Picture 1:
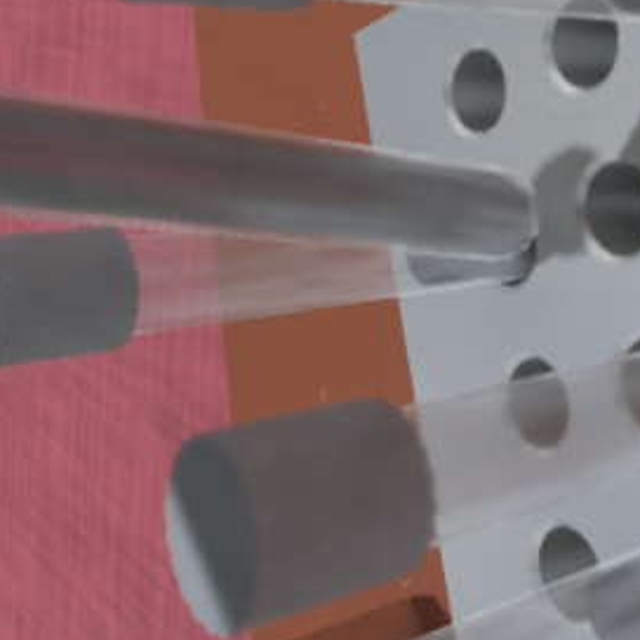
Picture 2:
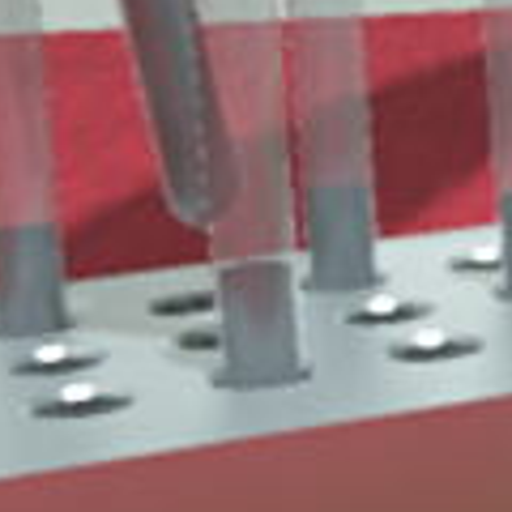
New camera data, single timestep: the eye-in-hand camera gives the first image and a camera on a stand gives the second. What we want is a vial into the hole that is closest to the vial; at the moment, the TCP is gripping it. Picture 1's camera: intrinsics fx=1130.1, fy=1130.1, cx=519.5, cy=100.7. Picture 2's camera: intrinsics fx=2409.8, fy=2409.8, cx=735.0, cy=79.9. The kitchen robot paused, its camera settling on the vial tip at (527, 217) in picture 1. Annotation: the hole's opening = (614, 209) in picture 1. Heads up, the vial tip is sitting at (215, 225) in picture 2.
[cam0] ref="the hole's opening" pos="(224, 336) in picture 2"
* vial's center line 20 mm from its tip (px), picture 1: (341, 194)
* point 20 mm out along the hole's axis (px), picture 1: (456, 224)
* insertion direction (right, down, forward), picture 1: [0.74, 0.00, 0.68]
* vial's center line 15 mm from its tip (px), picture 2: (179, 85)
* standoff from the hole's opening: 11.7 mm
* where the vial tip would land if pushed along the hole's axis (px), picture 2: (224, 336)
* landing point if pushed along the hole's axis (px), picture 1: (615, 209)

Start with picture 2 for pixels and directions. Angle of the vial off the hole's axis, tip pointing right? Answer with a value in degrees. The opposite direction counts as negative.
9
